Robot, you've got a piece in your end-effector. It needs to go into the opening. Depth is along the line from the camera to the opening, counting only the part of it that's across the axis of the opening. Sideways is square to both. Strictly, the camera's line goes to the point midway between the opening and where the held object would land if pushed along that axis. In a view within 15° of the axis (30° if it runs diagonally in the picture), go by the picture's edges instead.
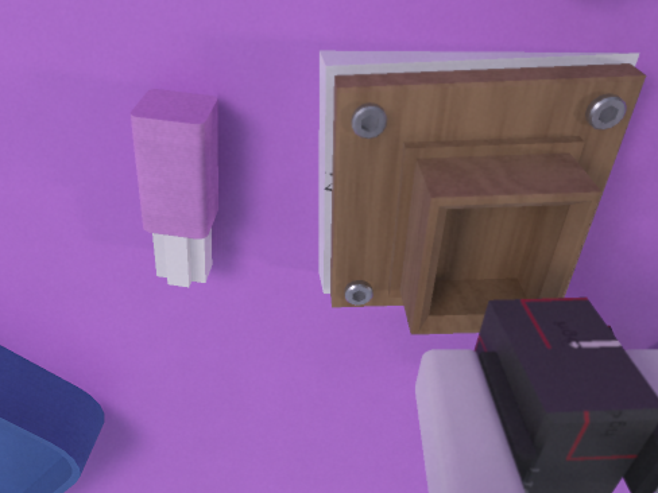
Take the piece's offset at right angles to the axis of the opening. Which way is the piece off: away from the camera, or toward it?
away

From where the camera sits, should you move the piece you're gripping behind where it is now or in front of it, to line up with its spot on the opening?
In front

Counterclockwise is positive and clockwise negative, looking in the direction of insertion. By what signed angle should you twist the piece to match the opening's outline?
+2°

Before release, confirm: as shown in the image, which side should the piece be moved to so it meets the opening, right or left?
Right

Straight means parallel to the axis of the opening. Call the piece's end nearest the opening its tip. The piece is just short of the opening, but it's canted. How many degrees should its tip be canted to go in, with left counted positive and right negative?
-3°

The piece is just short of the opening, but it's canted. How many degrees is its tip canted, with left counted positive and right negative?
+3°

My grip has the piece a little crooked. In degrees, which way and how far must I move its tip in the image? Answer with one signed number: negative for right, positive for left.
-3°
